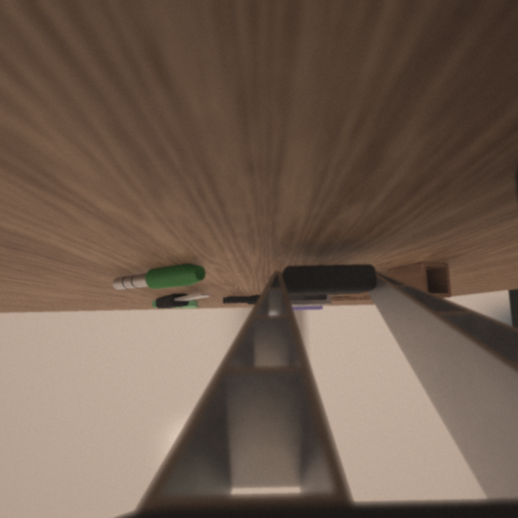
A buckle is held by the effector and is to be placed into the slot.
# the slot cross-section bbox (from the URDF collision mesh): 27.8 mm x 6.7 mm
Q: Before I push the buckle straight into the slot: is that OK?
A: Yes. It's lined up and straight, so slide it straight in.

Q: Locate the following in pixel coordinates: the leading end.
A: (310, 289)

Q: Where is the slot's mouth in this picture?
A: (301, 294)

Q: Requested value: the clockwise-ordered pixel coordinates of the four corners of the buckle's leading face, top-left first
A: (284, 283), (337, 281), (337, 295), (284, 296)

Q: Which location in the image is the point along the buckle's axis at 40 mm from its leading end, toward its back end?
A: (327, 279)

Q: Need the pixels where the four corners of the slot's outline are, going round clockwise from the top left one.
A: (276, 288), (326, 287), (327, 299), (277, 300)

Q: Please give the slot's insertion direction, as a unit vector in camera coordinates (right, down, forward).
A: [0.00, 0.13, 0.99]

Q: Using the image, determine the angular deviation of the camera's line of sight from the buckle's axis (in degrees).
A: 9°

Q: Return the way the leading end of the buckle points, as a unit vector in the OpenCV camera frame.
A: [0.00, 0.13, 0.99]

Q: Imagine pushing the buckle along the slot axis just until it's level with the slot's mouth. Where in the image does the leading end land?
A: (301, 294)

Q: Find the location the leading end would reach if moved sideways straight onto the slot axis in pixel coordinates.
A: (311, 289)
